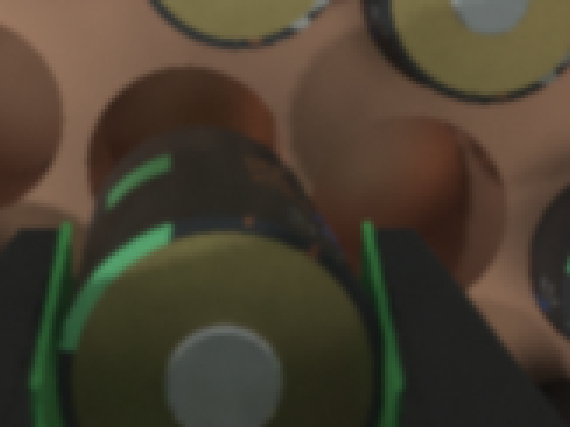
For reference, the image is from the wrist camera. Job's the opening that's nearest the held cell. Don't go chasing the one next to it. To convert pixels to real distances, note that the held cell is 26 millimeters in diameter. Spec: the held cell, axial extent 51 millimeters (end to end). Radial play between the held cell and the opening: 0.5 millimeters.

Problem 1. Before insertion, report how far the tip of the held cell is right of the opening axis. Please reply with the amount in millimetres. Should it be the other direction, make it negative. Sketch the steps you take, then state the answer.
Leading end at (202,236), opening at (186,165)
Gap along the axis ≈ 25.9 mm
Pushed straight in, it lands at (203,194)
Its miss has a component of 16.3 px right
Scale that way ≈ 7.43 px/mm
Offset = 16.3 / 7.43 = 2.2 mm
Final answer: 2.2

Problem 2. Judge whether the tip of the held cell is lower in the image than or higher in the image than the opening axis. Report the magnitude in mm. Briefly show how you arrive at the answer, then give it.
Leading end at (202,236), opening at (186,165)
Gap along the axis ≈ 25.9 mm
Pushed straight in, it lands at (203,194)
Its miss has a component of 28.7 px down in the image
Scale that way ≈ 7.33 px/mm
Offset = 28.7 / 7.33 = 3.9 mm
Final answer: Lower, 3.9 mm

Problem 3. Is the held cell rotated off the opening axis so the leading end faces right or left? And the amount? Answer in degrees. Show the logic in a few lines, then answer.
Leading end at (202,236)
50 mm back along its center line: (223,380)
If it were straight, that would be at (198,379)
The difference has a component of 24.3 px right
At about 12.88 px/mm, that's 24.3 / 12.88 = 1.9 mm
Its tail end leans asin(1.9 / 50) = 2° that way, so its leading end points left
Final answer: Left, 2°

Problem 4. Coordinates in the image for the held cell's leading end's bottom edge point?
(202,345)

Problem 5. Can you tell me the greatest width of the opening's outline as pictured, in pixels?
200 px

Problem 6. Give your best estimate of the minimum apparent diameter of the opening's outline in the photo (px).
196 px

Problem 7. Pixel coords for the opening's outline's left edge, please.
(86,165)

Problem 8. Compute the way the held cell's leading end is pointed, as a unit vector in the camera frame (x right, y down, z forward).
[-0.04, -0.13, 0.99]
